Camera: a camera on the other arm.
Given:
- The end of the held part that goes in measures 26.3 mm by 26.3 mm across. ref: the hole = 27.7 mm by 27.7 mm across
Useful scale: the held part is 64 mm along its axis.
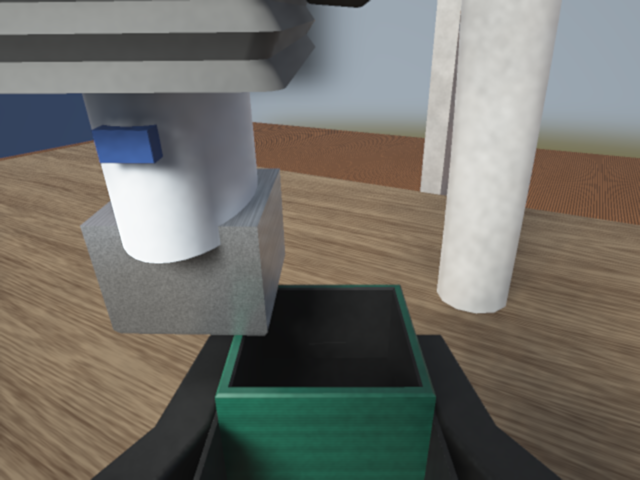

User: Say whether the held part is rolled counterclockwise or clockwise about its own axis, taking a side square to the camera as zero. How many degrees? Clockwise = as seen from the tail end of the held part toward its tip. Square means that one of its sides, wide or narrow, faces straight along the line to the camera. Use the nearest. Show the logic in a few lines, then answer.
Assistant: Across its tip, its midline runs from [149, 292] to [274, 293]
Square to the camera, that would run from [144, 305] to [273, 281]
So it's rolled about 20° clockwise
Answer: clockwise, 20°

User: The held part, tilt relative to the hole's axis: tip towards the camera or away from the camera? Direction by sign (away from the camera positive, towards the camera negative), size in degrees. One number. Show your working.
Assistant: Tip at [211, 292]
30 mm back along its center line: [186, 141]
If it were straight, that would be at [190, 138]
The difference has a component of 2.5 px towards the camera
At about 1.4 px/mm, that's 2.5 / 1.4 = 1.8 mm
Its tail end leans asin(1.8 / 30) = 3° that way, so its tip points away from the camera
Answer: 3

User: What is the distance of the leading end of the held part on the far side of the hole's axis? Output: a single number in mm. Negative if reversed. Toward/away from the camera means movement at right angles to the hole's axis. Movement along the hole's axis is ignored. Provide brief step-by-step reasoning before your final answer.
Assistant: Tip at [211, 292], hole at [325, 328]
Gap along the axis ≈ 1.0 mm
Pushed straight in, it lands at [212, 296]
Its miss has a component of 42.2 px away from the camera
Scale that way ≈ 2.98 px/mm
Offset = 42.2 / 2.98 = 14.2 mm
Answer: 14.2

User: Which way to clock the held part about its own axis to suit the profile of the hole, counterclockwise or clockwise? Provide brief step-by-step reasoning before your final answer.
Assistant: Across its tip, its midline runs from [149, 292] to [274, 293]
Matched to the hole, that would run from [148, 293] to [274, 292]
So it's rolled about 2° clockwise
Answer: counterclockwise

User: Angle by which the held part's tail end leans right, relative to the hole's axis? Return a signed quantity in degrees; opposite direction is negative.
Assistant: -1

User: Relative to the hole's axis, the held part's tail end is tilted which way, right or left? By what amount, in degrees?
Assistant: left, 1°
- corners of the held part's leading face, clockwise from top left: [171, 260], [282, 260], [264, 335], [120, 333]
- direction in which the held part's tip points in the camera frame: [0.01, 0.87, 0.49]
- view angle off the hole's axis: 54°
